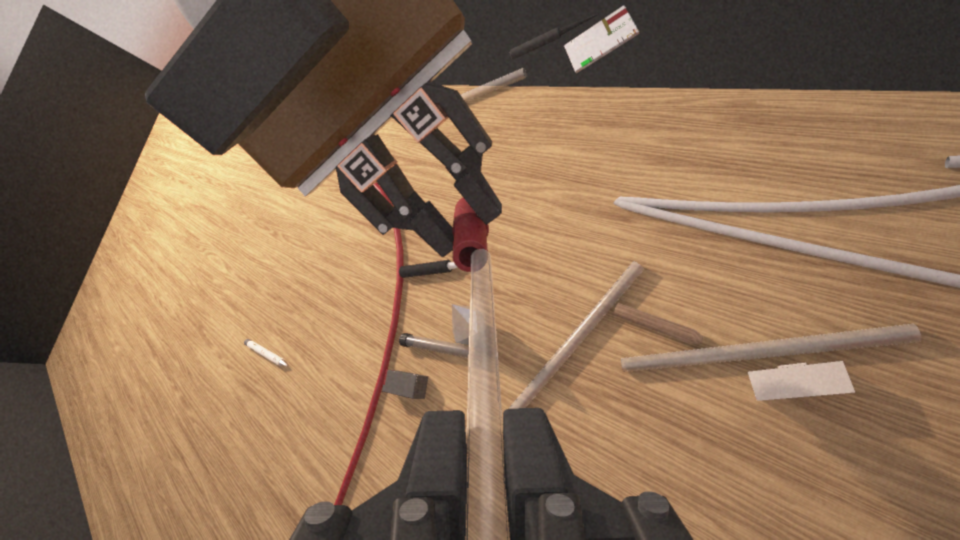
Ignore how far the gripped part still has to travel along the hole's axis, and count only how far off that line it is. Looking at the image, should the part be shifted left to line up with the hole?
Yes

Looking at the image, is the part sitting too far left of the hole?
No
